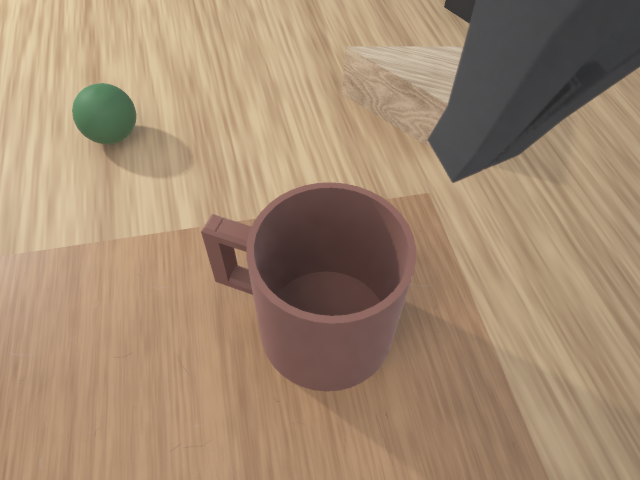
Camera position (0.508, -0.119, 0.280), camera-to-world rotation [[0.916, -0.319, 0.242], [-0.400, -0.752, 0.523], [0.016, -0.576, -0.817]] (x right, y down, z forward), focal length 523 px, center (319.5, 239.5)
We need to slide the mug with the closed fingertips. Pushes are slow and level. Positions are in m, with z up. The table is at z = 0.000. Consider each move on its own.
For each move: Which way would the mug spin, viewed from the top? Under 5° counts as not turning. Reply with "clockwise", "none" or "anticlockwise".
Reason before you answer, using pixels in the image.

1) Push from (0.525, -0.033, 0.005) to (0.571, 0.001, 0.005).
Center of mass: (317, 293)
Path: (276, 408) to (329, 322)
Looking along the push, its line passes 0.007 m right of the center of mass.
Pushing on the right turns it counterclockwise.
Answer: anticlockwise

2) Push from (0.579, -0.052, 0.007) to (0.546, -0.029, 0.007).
Center of mass: (317, 293)
Path: (385, 398) to (309, 384)
Looking along the push, its line passes 0.040 m left of the center of mass.
Pushing on the left turns it clockwise.
Answer: clockwise
